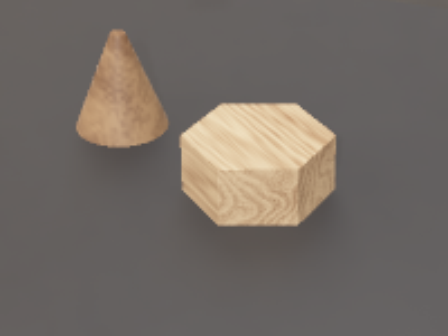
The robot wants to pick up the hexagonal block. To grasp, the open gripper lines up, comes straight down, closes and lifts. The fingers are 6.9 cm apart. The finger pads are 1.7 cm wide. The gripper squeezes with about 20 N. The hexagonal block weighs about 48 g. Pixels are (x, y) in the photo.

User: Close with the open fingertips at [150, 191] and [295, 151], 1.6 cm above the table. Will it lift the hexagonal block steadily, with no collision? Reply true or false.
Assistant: false
